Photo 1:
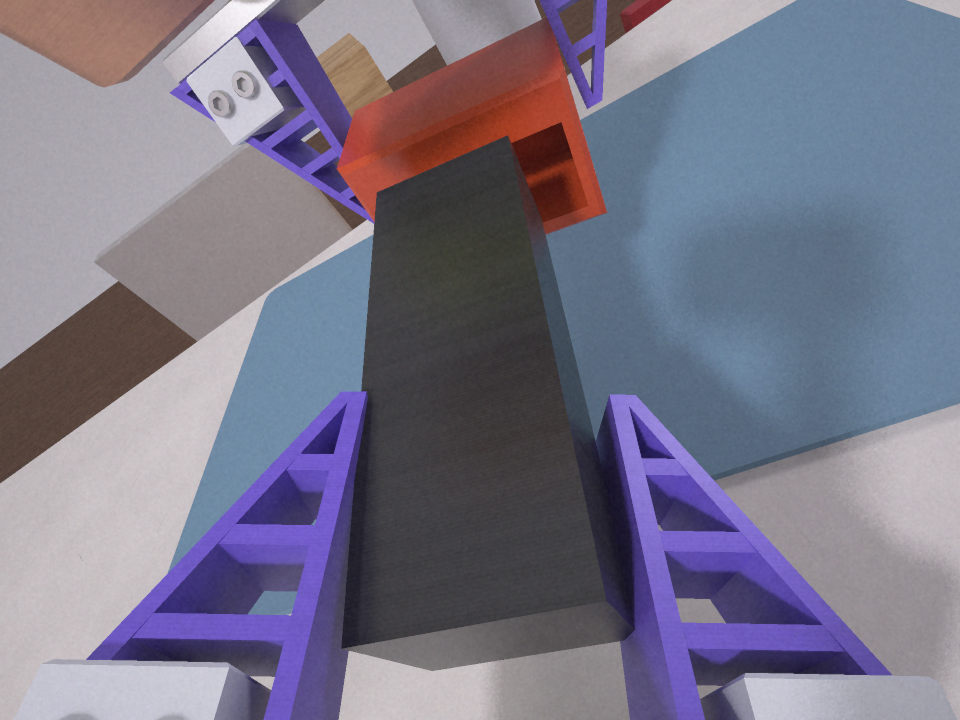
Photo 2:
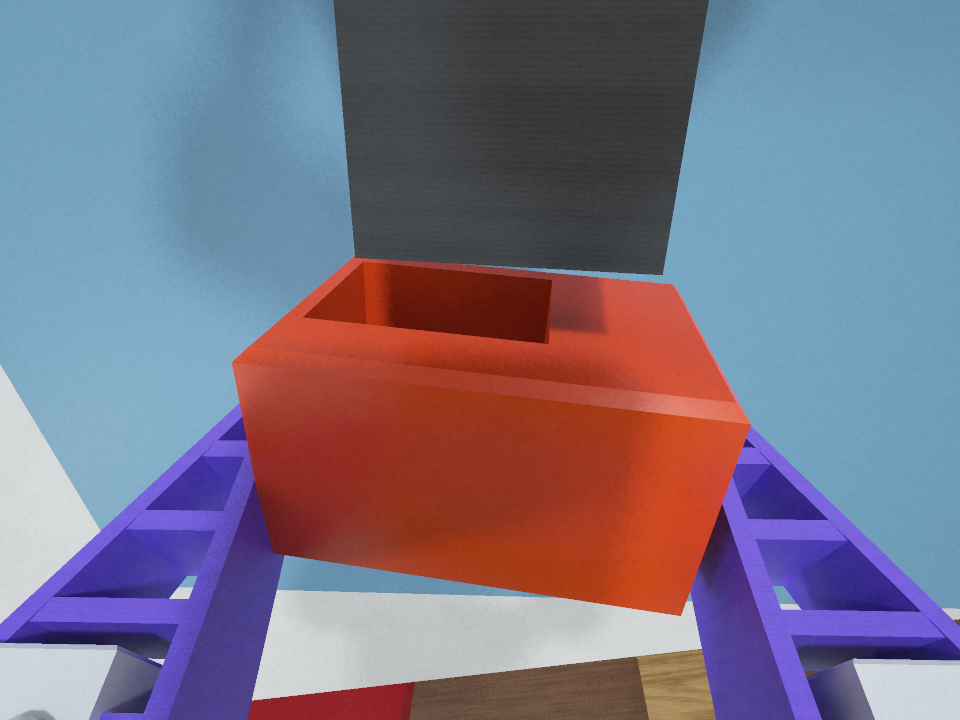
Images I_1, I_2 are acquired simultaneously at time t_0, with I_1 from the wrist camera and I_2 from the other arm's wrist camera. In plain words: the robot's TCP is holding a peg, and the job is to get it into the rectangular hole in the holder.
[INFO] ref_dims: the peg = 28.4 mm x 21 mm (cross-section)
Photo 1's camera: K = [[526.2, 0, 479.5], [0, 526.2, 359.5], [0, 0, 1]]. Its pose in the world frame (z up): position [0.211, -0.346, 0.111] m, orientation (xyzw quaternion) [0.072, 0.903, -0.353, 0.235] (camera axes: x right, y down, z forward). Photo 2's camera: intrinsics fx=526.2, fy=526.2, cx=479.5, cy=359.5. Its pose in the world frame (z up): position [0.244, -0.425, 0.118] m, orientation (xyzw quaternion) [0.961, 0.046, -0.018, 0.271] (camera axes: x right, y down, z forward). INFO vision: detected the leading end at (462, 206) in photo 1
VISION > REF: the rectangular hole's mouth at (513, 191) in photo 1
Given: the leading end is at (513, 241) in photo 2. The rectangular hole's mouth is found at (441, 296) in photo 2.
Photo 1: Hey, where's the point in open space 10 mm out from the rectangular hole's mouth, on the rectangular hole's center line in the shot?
(516, 216)
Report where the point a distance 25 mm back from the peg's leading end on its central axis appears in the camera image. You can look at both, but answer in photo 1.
(469, 289)
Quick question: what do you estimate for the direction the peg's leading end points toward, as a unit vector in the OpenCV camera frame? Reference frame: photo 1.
[-0.08, -0.78, 0.62]
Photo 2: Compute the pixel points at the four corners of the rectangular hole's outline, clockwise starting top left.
(302, 317), (363, 261), (552, 279), (548, 344)
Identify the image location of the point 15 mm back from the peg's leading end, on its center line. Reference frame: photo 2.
(520, 88)
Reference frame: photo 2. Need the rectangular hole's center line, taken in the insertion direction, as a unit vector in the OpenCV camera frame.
[-0.05, 0.88, 0.48]
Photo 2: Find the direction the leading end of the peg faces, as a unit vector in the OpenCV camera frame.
[-0.02, 0.91, 0.42]
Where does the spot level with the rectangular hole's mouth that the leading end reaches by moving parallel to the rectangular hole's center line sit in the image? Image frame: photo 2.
(506, 326)
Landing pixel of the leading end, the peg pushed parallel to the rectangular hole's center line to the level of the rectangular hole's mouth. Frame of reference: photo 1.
(462, 179)
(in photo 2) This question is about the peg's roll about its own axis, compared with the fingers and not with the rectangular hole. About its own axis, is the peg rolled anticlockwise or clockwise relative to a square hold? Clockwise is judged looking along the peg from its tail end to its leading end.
Anticlockwise
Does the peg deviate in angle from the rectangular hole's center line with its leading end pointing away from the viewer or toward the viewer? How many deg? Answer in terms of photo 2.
Toward, 3.6°
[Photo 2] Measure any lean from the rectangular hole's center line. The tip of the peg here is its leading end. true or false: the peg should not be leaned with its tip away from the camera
false
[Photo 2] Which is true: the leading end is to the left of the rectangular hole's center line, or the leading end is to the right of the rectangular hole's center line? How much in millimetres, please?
Right, 8.3 mm
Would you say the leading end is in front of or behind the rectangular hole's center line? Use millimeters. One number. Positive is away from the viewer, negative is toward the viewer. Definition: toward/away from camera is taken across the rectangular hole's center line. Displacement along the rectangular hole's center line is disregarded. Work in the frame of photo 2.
-8.5
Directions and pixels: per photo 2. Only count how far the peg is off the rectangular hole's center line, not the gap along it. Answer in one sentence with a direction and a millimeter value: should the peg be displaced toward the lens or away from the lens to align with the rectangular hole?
It should be displaced 8.5 mm away from the lens.
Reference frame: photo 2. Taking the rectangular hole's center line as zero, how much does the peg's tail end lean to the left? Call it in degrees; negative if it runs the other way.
+2.1
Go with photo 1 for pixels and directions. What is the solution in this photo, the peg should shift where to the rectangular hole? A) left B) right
B
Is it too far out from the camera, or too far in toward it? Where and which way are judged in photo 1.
Too far in toward the camera, 3.5 mm.
